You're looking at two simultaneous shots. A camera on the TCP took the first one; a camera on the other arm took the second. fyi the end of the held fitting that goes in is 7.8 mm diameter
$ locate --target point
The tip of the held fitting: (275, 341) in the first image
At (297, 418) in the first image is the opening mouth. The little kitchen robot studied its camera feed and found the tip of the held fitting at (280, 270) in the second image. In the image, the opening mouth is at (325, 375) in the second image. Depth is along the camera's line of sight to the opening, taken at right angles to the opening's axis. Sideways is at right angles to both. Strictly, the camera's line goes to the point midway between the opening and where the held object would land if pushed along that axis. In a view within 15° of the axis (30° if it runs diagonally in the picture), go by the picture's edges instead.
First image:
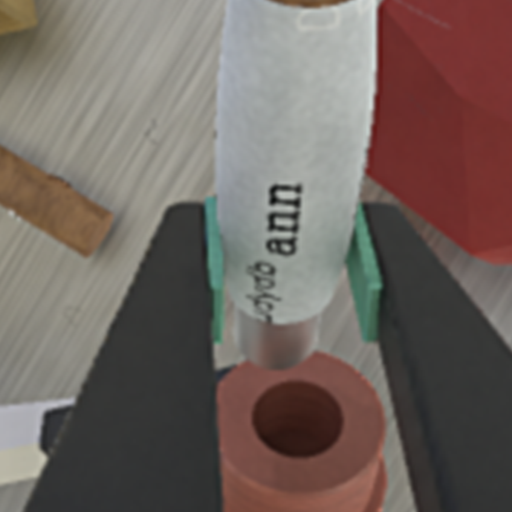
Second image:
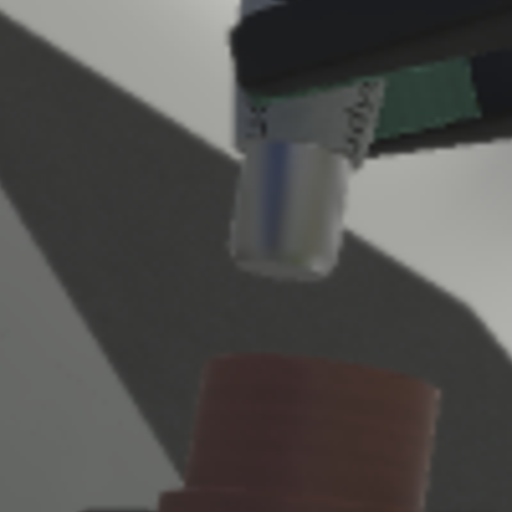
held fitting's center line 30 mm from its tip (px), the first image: (294, 109)
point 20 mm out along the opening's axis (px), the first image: (317, 290)
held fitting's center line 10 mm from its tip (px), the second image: (299, 146)
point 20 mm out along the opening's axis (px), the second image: (363, 130)
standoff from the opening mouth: 7 mm
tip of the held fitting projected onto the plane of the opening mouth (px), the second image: (265, 365)
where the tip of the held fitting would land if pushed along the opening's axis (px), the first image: (269, 386)

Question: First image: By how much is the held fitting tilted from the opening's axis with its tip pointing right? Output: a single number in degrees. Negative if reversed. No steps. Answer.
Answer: +1

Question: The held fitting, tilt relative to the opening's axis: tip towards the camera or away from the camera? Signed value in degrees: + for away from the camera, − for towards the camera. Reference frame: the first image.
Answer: 0

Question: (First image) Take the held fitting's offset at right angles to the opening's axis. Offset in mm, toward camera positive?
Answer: -3 mm

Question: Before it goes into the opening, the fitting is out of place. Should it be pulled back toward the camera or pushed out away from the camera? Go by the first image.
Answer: Pulled back

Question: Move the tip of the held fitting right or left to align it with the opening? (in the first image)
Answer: right

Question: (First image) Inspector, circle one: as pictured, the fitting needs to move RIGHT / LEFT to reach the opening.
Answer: Right
